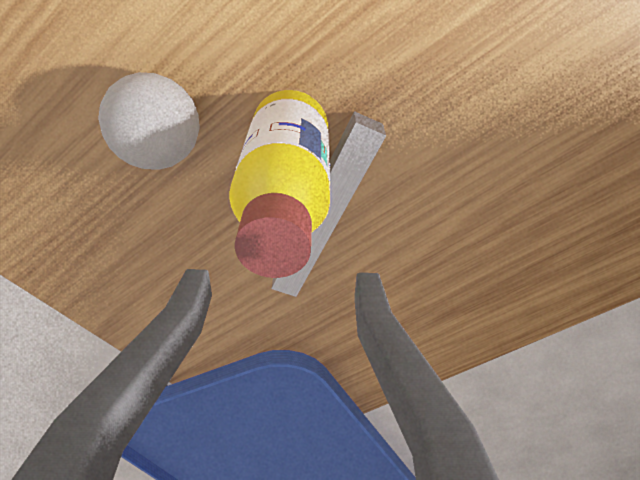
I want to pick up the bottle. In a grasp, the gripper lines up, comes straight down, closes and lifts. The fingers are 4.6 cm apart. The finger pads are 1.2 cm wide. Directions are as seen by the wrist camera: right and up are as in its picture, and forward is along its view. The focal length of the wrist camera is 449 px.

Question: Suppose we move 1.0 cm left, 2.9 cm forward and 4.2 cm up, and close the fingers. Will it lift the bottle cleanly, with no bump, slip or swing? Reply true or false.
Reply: false
